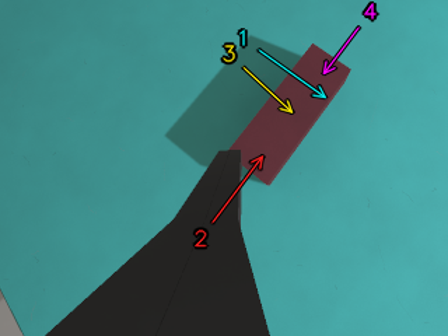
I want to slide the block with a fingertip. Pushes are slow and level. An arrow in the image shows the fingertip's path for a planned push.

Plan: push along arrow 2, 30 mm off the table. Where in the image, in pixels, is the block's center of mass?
[291, 114]

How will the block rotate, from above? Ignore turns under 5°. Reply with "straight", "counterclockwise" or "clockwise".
straight
